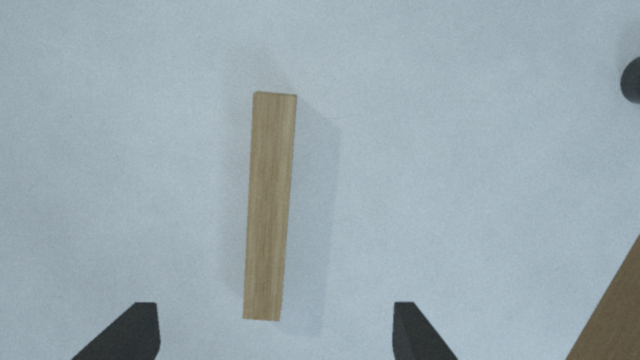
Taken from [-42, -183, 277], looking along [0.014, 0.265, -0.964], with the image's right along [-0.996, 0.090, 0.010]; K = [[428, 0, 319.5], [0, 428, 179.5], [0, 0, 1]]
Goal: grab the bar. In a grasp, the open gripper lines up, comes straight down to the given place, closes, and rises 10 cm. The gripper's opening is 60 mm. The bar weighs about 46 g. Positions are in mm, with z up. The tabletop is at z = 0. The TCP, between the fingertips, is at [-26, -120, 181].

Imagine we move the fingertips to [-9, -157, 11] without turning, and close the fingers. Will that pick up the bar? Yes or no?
Yes
